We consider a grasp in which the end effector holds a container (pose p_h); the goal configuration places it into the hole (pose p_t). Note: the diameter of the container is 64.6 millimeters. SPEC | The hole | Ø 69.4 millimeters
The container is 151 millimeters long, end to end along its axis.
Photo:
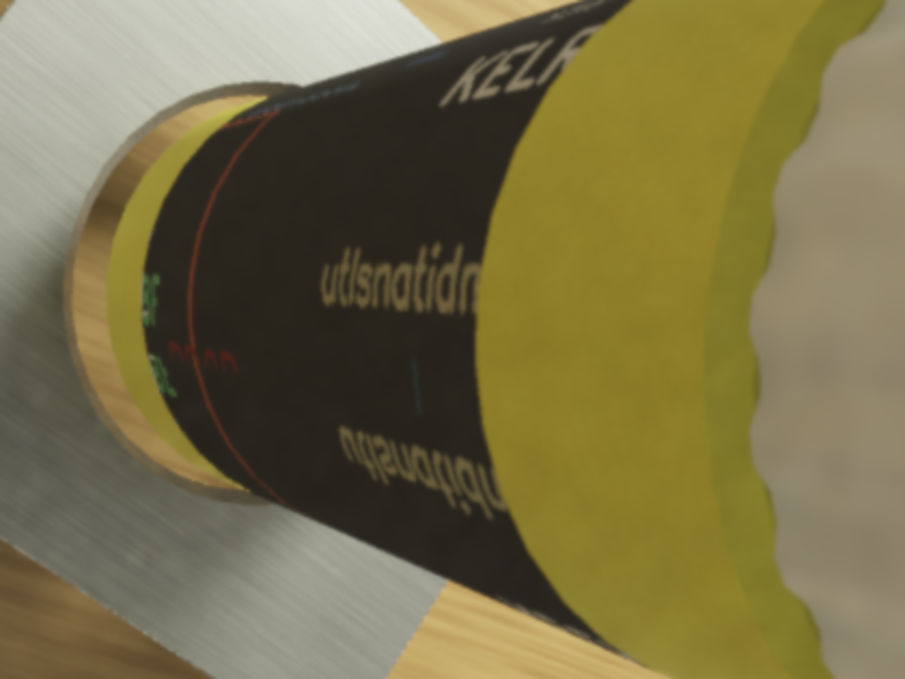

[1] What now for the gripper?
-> It's lined up and straight, so slide it straight in.
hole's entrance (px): (270, 295)
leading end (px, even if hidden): (291, 296)
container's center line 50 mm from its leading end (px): (443, 305)
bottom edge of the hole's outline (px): (260, 494)
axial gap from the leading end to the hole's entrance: 10.3 mm
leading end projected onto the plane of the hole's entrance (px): (267, 295)
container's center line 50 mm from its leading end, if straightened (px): (443, 303)
